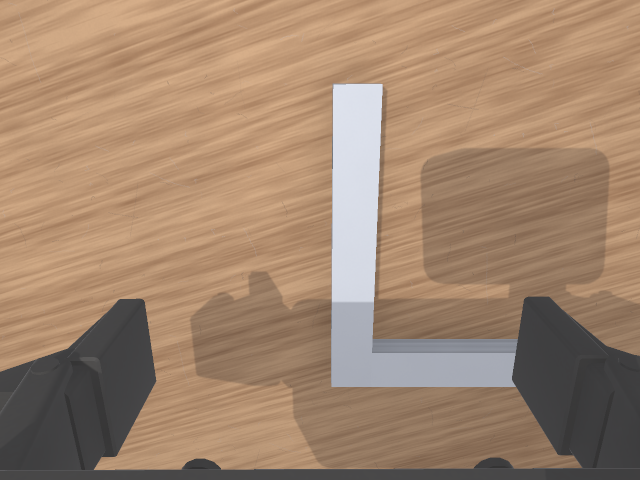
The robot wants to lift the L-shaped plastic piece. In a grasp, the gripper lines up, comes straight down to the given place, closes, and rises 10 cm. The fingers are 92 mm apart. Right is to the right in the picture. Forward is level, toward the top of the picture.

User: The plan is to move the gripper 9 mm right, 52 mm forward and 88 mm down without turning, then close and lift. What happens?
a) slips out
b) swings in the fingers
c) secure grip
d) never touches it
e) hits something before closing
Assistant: c

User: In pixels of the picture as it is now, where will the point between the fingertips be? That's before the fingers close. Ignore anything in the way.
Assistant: [352, 102]

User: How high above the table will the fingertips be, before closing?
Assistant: 6 mm

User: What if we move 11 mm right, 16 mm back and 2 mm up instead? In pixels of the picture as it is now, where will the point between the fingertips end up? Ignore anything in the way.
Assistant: [374, 401]

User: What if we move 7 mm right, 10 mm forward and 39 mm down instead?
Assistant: [351, 250]

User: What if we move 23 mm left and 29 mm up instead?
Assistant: [220, 422]
